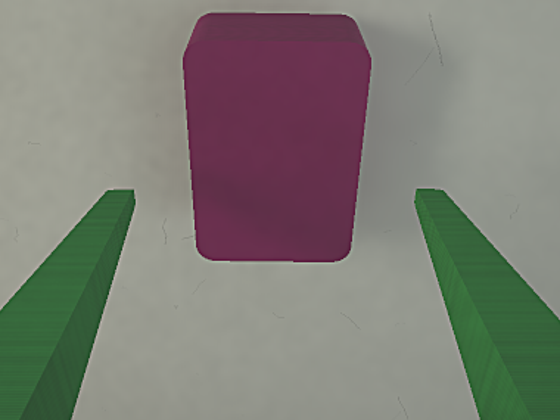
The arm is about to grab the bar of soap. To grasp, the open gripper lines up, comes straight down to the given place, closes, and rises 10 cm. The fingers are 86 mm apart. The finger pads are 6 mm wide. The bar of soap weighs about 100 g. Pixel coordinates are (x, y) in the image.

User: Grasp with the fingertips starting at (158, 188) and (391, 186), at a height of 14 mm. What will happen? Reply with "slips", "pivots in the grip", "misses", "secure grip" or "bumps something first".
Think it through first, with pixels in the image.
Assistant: Way in: clear.
The fingers overlap it by 11 mm from their tips.
Width at the pads: 56 mm
Once gripped, the pads press on it head-on.
Weight: about 100 g
Center of mass: (275, 143), 18 mm horizontally from the middle of where it's gripped
The pads can hold that.
Answer: secure grip
